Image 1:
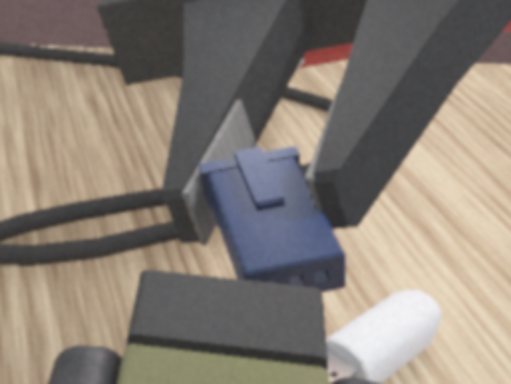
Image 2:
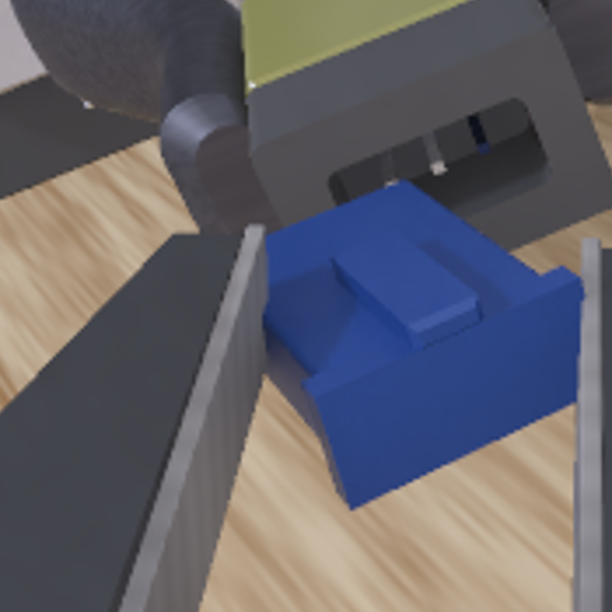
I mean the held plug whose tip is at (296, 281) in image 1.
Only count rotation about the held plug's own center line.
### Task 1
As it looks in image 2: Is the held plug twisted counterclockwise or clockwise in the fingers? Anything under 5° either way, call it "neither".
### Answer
counterclockwise
